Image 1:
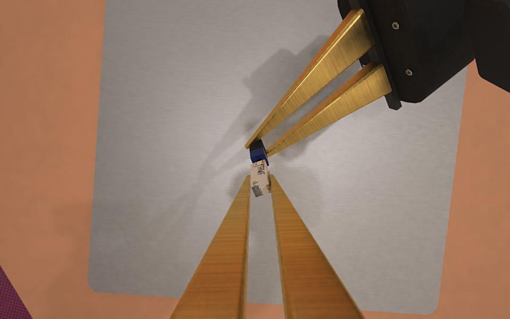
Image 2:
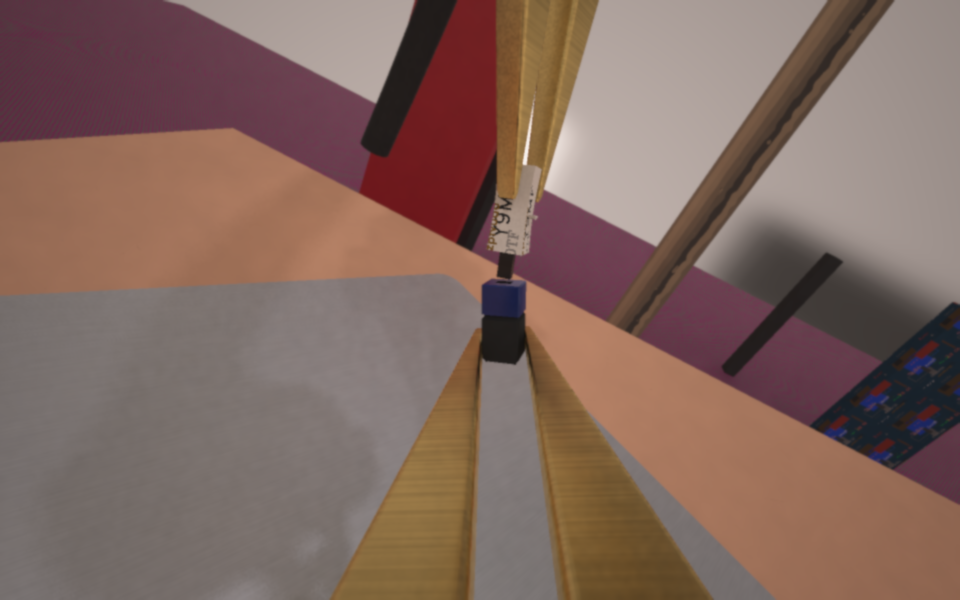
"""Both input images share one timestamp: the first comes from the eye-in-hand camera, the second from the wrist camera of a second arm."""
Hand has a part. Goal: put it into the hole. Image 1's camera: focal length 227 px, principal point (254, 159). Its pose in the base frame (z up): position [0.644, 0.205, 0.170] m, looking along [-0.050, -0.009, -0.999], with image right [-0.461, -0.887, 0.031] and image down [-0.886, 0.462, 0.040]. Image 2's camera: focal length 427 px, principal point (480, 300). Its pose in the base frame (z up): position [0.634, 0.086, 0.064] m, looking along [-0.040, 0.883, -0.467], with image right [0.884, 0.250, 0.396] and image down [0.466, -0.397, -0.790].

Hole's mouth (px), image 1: (259, 161)
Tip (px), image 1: (259, 163)
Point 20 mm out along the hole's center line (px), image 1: (262, 178)
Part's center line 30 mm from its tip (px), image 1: (260, 185)
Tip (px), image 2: (504, 277)
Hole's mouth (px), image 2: (504, 282)
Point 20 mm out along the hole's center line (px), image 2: (505, 213)
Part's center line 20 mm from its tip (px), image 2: (514, 208)
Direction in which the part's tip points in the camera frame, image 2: [-0.13, 0.96, 0.24]
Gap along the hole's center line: 1.4 mm
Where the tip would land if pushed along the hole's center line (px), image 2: (504, 282)
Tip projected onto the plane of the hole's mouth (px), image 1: (259, 162)
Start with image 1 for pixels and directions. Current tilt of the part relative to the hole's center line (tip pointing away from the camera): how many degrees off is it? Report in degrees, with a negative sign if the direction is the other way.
7
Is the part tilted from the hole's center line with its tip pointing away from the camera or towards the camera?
Away
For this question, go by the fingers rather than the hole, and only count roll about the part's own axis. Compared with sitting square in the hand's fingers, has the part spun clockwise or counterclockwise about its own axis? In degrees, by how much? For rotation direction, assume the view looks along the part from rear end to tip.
Hard to tell from this view: somewhere between 9 degrees clockwise and 27 degrees counterclockwise. I'd look again from closer, or from another side.
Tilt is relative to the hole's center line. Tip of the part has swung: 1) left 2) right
2
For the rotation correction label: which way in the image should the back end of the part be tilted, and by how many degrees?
Right, 3°
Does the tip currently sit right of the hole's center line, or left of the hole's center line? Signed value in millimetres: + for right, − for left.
-0.1
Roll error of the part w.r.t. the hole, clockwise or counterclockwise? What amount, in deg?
Unclear from this view: somewhere between 25 degrees clockwise and 11 degrees counterclockwise. I'd look again from closer, or from another side.
